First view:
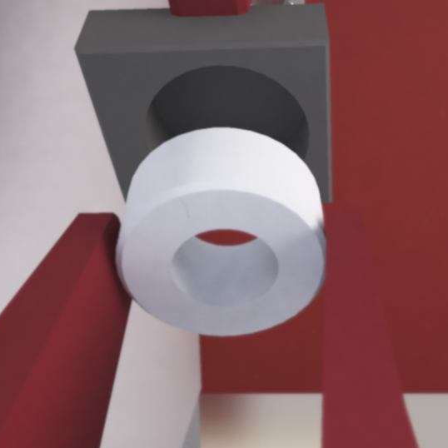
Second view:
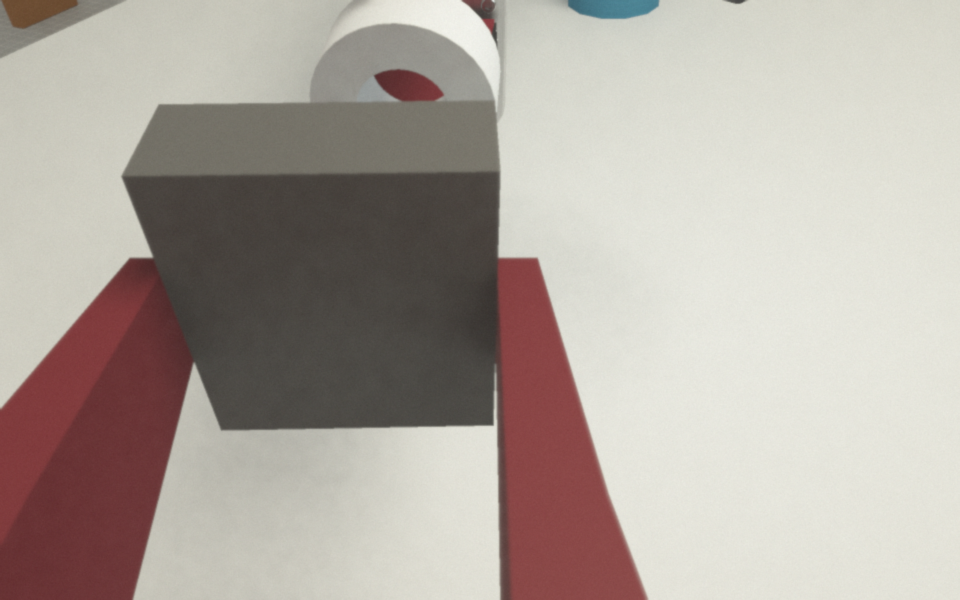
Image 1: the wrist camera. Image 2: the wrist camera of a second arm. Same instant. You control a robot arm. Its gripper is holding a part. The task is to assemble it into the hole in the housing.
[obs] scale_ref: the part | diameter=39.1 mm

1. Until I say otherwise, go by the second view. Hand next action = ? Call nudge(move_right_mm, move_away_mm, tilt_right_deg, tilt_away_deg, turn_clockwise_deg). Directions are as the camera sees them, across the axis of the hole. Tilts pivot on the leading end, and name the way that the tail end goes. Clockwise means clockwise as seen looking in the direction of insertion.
nudge(-7.9, 3.4, -5, 3, 0)
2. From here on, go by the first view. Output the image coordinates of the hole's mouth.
(229, 137)
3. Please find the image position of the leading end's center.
(227, 210)
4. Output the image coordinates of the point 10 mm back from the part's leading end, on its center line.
(226, 241)
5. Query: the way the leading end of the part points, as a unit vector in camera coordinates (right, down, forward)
[-0.14, -0.65, 0.75]
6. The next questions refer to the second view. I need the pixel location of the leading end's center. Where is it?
(403, 111)
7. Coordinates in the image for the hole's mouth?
(346, 232)
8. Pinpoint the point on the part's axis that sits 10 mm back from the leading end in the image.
(409, 86)
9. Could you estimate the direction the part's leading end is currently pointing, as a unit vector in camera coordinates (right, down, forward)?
[-0.07, 0.72, -0.69]
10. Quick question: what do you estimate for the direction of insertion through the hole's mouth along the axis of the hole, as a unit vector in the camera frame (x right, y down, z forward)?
[0.02, 0.70, -0.71]
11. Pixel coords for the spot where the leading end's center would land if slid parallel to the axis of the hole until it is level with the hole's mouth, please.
(393, 223)
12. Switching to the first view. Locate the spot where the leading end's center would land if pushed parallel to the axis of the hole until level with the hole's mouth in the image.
(232, 109)
